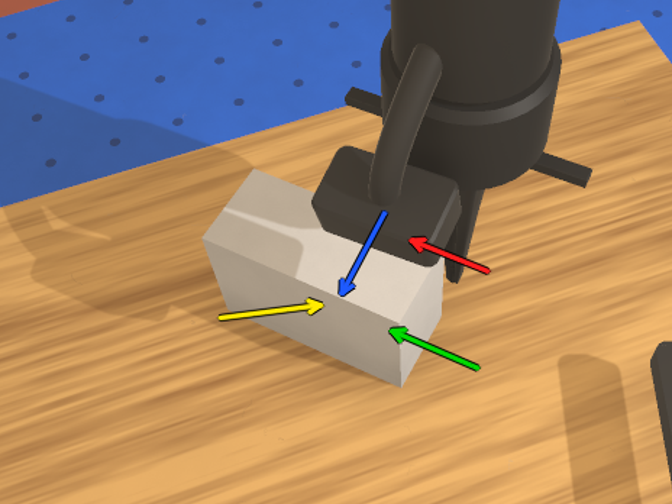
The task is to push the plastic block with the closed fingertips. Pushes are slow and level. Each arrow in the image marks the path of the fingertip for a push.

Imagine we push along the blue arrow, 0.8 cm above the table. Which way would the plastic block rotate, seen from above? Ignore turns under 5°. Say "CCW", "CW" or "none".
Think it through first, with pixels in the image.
The push goes from (384, 212) to (341, 293).
In the image, it goes mostly down.
The center of mass is at (328, 279). Projected to the push's height, it's at (332, 306).
The push's line passes through the center of mass.
Pushing down, through the center of mass, slides it with almost no turn.
Answer: none
